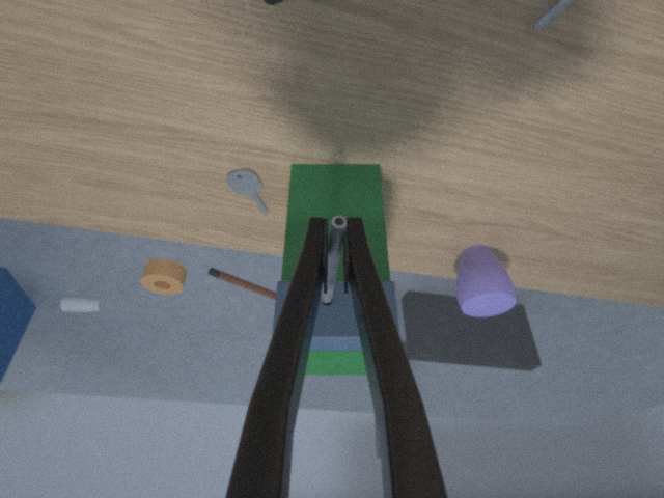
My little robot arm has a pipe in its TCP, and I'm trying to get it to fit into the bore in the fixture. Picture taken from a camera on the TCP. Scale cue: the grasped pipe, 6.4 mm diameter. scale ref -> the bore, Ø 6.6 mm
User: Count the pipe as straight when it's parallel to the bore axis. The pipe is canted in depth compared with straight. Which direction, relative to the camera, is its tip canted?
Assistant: Away from the camera
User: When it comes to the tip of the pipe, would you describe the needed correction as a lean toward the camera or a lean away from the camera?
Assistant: Toward
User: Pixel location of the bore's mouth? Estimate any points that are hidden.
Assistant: (327, 300)
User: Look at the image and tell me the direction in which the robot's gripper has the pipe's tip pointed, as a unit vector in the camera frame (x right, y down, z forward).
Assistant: [-0.08, 0.49, 0.87]
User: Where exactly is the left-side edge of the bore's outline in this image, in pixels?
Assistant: (321, 300)
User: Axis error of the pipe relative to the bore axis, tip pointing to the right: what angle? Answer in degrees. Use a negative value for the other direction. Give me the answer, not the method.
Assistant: -4
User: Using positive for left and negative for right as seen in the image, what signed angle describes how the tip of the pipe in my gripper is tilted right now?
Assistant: 4°
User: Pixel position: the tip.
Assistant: (326, 298)
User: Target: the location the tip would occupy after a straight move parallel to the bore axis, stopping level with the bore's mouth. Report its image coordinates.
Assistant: (326, 299)
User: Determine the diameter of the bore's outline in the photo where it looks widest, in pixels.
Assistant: 11 px
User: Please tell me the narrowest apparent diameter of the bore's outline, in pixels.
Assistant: 10 px
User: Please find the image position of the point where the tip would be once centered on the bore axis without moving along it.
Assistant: (327, 298)
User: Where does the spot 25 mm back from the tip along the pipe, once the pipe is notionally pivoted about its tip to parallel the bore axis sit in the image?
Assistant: (325, 275)
